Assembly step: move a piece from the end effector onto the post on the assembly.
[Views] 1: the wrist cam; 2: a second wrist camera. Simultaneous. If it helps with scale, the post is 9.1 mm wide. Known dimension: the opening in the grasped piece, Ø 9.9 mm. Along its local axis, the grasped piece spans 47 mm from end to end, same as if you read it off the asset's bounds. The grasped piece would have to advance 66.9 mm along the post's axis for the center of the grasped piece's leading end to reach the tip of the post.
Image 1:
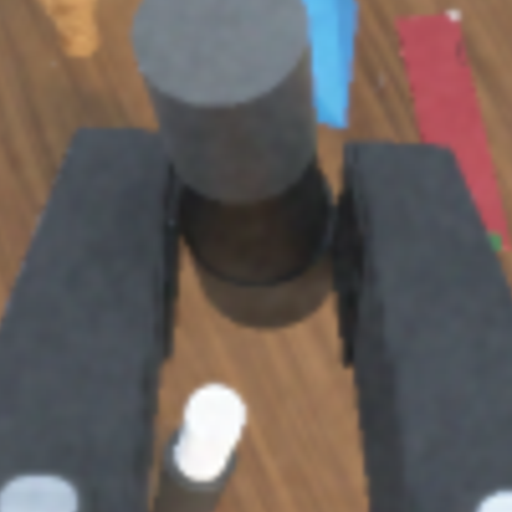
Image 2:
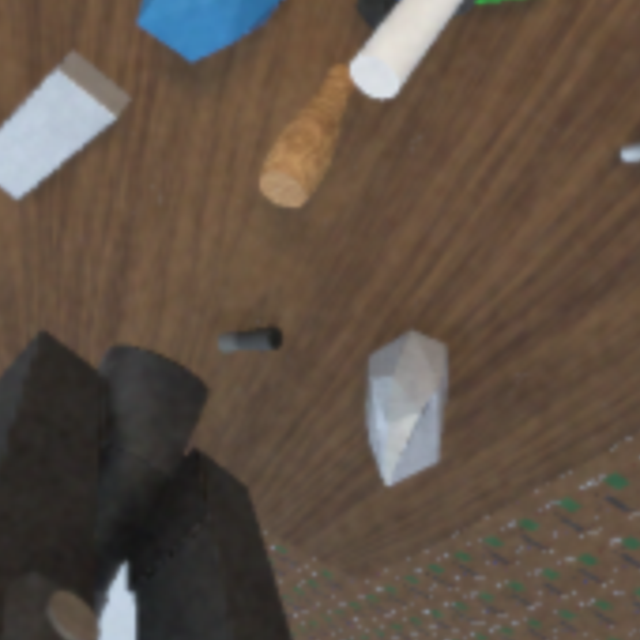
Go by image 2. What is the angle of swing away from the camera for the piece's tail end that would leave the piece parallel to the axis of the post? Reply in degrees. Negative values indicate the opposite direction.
-3
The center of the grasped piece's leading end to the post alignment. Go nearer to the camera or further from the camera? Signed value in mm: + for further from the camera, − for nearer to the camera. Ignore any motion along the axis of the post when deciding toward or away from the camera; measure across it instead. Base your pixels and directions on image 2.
0
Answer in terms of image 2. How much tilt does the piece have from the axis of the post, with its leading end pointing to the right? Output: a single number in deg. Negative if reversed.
-11
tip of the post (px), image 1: (215, 414)
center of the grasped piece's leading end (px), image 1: (268, 263)
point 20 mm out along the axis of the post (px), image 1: (227, 380)
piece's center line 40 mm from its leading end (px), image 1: (229, 73)
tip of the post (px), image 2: (374, 77)
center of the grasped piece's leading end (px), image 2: (158, 371)
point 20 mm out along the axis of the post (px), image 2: (321, 148)
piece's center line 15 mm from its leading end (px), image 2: (112, 472)
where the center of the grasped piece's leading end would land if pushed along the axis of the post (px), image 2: (375, 77)
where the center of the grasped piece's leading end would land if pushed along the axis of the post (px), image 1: (214, 415)
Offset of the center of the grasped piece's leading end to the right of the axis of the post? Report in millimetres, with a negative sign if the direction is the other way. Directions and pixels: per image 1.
0
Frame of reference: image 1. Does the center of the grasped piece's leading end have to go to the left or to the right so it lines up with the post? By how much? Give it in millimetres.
0 mm
